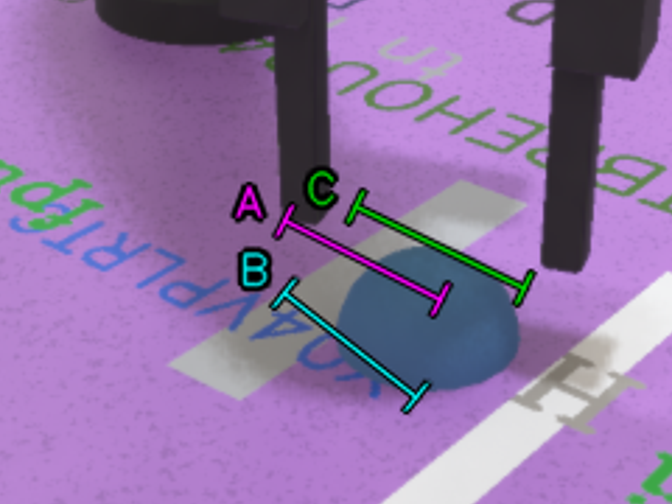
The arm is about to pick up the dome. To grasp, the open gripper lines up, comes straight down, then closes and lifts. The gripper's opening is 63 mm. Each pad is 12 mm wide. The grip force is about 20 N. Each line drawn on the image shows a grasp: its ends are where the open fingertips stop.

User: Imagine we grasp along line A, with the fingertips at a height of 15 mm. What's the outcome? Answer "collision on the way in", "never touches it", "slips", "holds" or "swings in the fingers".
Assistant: collision on the way in
